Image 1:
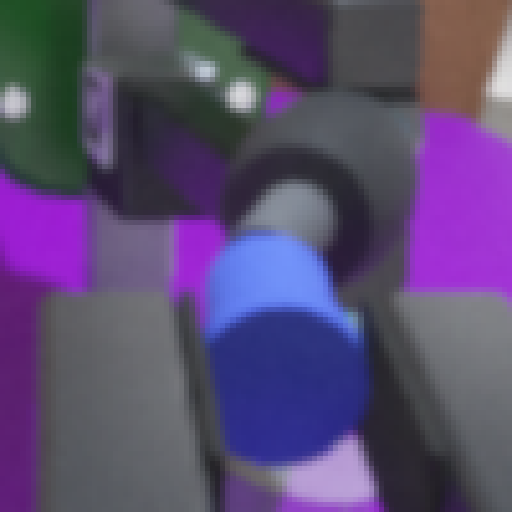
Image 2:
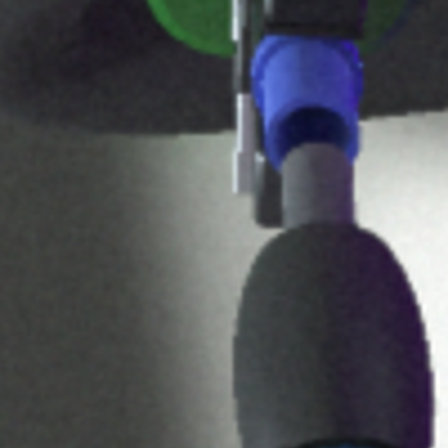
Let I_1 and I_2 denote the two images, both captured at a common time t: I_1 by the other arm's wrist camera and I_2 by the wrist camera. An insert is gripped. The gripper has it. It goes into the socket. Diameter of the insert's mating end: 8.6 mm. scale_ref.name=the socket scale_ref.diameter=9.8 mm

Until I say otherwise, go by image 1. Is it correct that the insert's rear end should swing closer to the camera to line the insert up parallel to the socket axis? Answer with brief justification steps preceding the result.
Tip at [259, 265]
50 mm back along its center line: [348, 160]
If it were straight, that would be at [237, 137]
The difference has a component of 36.6 px farther from the camera
At about 7.61 px/mm, that's 36.6 / 7.61 = 4.8 mm
Its rear end leans asin(4.8 / 50) = 6° that way, so its tip points closer to the camera
Final answer: Yes
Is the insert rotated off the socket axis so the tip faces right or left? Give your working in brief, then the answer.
Tip at [259, 265]
50 mm back along its center line: [348, 160]
If it were straight, that would be at [237, 137]
The difference has a component of 105.3 px right
At about 7.9 px/mm, that's 105.3 / 7.9 = 13.3 mm
Its rear end leans asin(13.3 / 50) = 15° that way, so its tip points left
Final answer: Left
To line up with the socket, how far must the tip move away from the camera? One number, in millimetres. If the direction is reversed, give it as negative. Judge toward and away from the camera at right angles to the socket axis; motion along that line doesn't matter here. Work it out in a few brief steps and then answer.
Image 1: tip at [259, 265], socket at [266, 293]
Image 2: tip at [315, 168], socket at [312, 140]
Let g be the gap along the axis, d the offset away from image 1's camera, and s the offset to the right in image 1
s ≈ -0.2 mm
In image 1 it looks 3.0 mm out along the axis: 0.34 g - 0.94 d = 3.0
In image 2 it looks 3.4 mm out along the axis: 0.4 g + 0.31 d + 0.86 s = 3.4
Solving: g = 8.9 mm, d = 0.0 mm
Final answer: 0.0
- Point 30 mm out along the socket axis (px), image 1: [250, 203]
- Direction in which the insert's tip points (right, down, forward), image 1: [-0.32, 0.31, -0.89]
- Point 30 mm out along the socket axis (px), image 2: [321, 249]
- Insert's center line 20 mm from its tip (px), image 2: [325, 283]
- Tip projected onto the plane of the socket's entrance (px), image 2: [313, 139]
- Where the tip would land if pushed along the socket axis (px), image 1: [263, 294]
